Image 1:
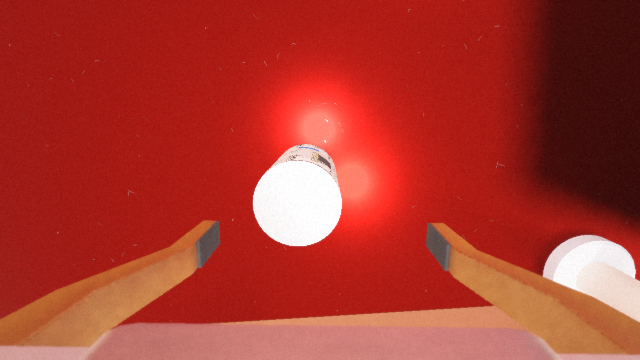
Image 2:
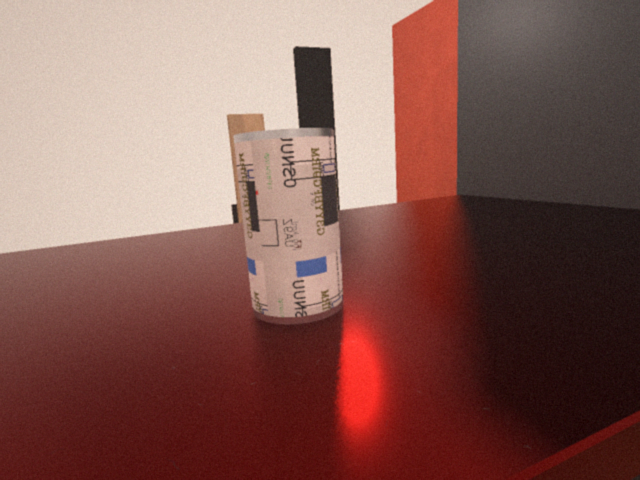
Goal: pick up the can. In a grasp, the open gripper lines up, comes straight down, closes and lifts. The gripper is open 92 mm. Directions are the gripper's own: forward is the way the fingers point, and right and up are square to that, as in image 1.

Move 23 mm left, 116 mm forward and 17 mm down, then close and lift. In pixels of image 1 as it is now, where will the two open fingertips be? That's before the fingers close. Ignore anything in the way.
[236, 200] and [351, 201]

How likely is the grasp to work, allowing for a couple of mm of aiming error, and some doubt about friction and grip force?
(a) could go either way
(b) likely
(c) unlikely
b
